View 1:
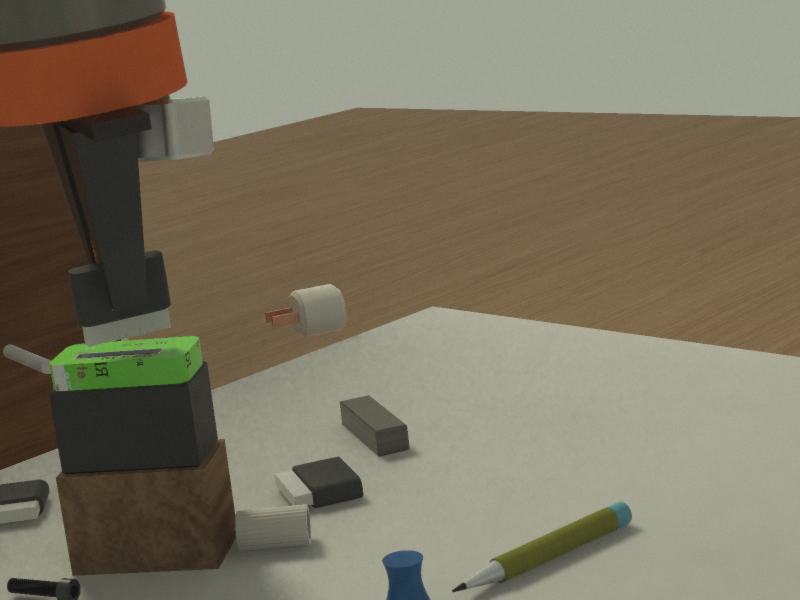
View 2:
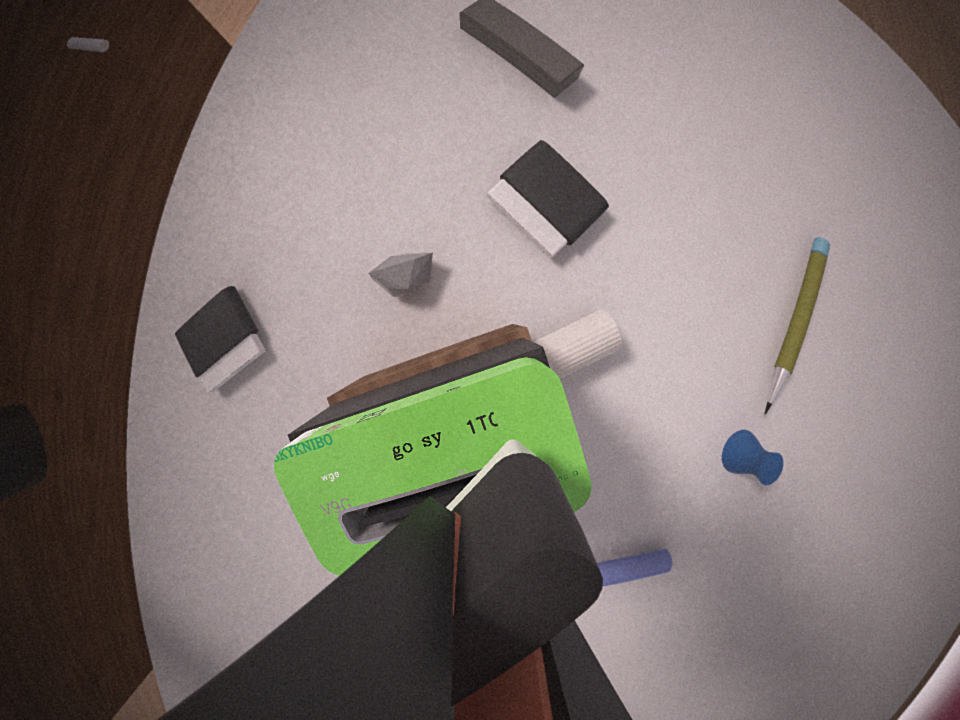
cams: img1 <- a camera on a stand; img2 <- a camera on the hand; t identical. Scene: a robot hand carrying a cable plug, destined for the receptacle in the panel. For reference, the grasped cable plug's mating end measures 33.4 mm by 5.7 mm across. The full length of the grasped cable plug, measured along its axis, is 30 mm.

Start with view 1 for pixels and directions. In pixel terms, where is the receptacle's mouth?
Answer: (119, 353)
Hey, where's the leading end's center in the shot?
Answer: (128, 335)
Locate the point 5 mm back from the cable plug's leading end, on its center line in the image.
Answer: (126, 323)
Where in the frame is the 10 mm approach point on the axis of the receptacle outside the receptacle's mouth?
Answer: (115, 329)
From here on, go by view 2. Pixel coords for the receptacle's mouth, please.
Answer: (429, 506)
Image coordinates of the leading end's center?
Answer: (456, 520)
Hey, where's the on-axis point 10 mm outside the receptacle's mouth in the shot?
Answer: (423, 534)
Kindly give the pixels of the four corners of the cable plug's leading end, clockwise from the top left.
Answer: (511, 435), (539, 457), (410, 587), (383, 570)
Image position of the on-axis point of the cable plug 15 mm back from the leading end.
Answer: (455, 579)
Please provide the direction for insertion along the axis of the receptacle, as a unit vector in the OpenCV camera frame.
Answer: [-0.02, -0.11, 0.99]
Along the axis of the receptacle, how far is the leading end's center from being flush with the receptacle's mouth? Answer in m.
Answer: 0.0073 m
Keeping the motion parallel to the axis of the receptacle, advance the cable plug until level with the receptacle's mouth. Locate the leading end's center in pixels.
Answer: (457, 501)
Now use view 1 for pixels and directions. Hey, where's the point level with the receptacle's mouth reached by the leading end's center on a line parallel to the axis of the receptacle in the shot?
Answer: (131, 353)
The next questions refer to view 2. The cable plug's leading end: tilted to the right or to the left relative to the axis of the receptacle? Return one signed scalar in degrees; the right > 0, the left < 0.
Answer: -1.8
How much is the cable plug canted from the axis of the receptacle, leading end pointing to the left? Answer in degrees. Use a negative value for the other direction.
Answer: +1.8
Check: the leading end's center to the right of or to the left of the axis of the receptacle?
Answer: right
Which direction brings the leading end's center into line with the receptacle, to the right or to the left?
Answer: left
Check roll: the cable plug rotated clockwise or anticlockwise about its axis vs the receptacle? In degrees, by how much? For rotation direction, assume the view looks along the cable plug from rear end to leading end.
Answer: anticlockwise, 30.8°
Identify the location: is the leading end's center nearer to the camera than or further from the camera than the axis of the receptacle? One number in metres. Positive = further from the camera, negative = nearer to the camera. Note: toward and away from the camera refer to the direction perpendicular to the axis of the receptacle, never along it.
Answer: -0.0019
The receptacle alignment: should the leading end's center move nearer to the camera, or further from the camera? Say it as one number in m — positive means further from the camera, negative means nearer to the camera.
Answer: +0.0019
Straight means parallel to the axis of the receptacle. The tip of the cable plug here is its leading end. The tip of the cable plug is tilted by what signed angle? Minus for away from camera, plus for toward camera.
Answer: +3.3°
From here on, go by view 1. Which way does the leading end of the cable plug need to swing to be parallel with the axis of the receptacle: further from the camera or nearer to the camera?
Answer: nearer
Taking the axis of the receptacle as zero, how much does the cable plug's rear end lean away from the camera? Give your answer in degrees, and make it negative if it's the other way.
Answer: -3.6
